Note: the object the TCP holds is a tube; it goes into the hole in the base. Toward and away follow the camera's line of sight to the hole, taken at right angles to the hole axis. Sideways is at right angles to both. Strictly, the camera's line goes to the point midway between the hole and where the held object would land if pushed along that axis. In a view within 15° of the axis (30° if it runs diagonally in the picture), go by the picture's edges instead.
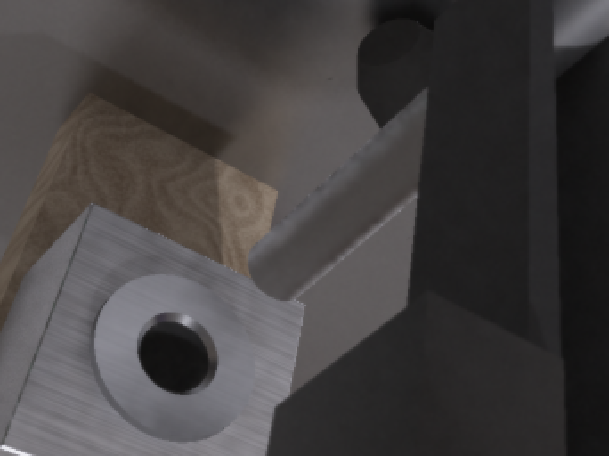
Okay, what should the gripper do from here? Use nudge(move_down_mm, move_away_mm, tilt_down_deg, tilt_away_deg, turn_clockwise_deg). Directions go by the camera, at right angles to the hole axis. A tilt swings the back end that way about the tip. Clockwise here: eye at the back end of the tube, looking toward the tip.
nudge(-0.4, 0.7, 0, 0, 0)
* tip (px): (277,270)
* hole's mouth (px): (178,353)
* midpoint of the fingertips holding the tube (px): (532,11)
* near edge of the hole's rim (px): (153,374)
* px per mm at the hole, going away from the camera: 5.4
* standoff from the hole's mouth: 2.80 cm
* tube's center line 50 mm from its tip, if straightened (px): (503,71)
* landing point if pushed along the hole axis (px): (177,357)
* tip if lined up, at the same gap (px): (278,265)
